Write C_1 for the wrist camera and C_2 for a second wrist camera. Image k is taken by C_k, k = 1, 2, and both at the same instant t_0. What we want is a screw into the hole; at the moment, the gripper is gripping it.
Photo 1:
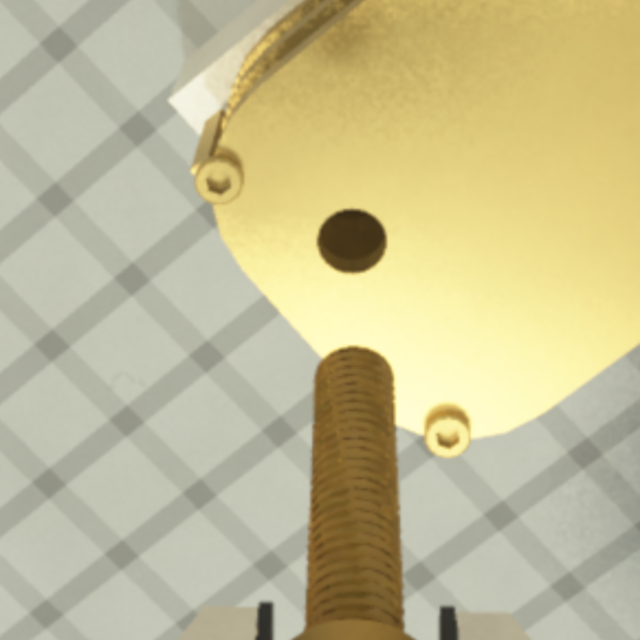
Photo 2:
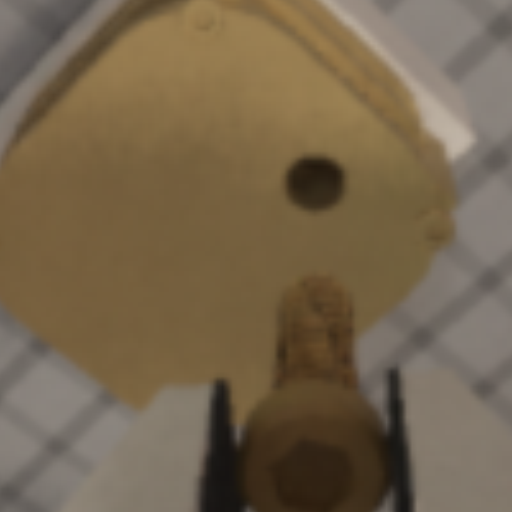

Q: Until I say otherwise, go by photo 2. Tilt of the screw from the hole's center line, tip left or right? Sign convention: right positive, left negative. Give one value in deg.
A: 0
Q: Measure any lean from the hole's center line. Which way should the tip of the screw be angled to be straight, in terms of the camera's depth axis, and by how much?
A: Toward the camera, 12°
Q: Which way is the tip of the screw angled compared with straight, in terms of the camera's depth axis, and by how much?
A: Away from the camera, 12°
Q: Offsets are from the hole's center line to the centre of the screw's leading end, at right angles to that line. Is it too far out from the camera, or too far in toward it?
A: Too far in toward the camera, 1.0 mm.
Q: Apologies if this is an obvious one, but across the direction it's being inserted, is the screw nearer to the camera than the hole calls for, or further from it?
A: nearer
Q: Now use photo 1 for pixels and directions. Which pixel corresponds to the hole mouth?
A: (352, 241)
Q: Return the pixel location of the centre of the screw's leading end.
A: (354, 375)
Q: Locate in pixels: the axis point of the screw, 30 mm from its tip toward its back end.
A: (354, 613)
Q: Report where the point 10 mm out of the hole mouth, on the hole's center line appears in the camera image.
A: (352, 274)
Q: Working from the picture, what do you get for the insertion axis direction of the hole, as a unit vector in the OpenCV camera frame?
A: [0.02, -0.27, 0.96]
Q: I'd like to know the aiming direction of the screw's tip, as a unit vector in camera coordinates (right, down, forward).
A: [0.03, -0.47, 0.88]
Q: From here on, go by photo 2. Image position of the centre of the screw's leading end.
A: (316, 305)
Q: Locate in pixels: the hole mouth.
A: (315, 183)
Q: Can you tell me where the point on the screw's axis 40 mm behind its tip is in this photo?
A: (313, 468)
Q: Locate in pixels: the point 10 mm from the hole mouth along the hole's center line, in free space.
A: (315, 217)
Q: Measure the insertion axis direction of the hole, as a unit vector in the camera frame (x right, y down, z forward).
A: [0.00, -0.51, 0.86]
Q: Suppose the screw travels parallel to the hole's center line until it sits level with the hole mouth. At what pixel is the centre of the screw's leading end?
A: (314, 177)
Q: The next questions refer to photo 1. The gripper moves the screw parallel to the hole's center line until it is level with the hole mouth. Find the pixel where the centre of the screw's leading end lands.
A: (351, 249)
